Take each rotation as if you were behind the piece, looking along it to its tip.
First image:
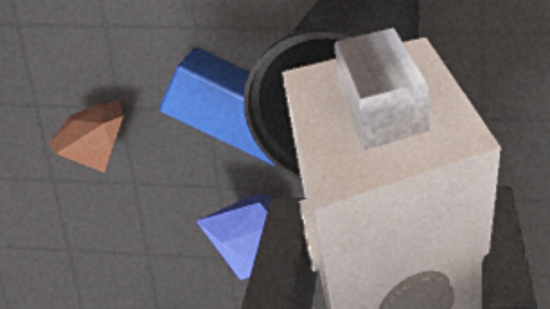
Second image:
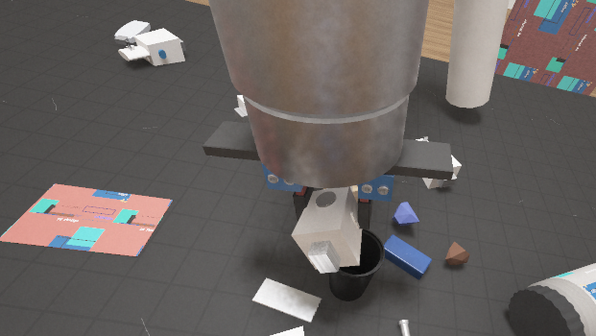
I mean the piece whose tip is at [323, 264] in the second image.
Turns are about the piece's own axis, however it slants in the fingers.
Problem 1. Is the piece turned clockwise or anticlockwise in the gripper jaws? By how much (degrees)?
clockwise, 19 degrees
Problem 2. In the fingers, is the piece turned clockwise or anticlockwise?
clockwise
